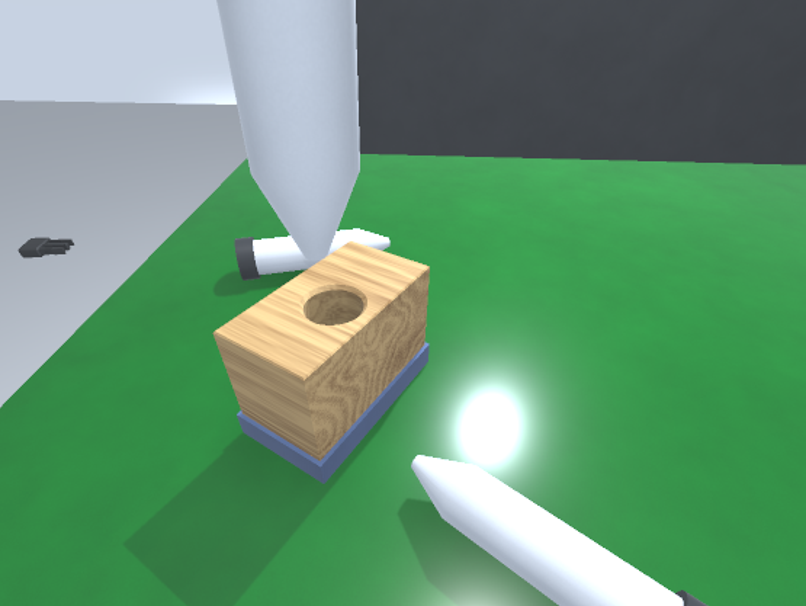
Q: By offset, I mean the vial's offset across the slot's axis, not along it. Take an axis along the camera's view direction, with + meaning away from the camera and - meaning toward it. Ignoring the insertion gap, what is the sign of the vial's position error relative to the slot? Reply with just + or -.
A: -
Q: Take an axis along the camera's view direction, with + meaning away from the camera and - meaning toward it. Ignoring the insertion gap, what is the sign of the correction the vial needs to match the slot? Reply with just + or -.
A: +
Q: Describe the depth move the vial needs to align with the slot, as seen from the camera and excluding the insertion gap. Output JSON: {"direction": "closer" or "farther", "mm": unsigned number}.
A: {"direction": "farther", "mm": 54.7}
